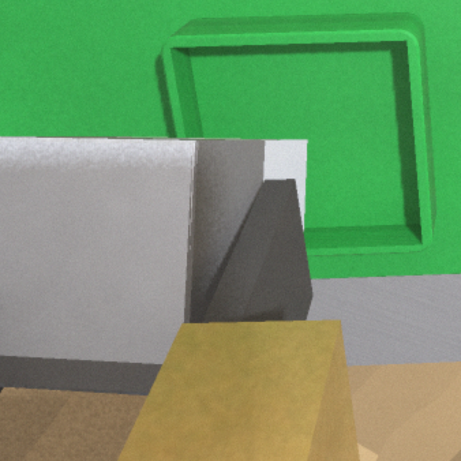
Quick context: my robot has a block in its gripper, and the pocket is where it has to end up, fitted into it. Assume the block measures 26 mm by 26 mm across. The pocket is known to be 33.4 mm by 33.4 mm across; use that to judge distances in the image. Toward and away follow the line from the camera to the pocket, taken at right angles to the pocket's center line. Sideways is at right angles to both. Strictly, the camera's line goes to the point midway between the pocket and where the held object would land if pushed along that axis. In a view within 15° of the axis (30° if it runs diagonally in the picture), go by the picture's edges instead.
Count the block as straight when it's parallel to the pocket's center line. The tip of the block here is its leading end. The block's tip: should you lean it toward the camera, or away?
toward

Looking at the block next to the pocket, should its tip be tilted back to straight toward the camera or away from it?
Its tip should be tilted back toward the camera.

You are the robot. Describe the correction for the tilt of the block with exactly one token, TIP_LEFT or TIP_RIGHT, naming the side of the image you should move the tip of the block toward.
TIP_LEFT

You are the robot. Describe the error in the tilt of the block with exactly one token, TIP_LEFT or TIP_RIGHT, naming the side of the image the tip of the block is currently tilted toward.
TIP_RIGHT

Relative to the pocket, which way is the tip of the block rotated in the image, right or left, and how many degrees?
Right, 20.5 degrees

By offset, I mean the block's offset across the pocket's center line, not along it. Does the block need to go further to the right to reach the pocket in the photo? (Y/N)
Y

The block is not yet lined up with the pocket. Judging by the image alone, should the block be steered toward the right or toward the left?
Toward the right

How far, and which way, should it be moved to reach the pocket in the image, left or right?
4.8 mm right

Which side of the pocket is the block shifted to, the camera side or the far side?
The far side, 11.4 mm.
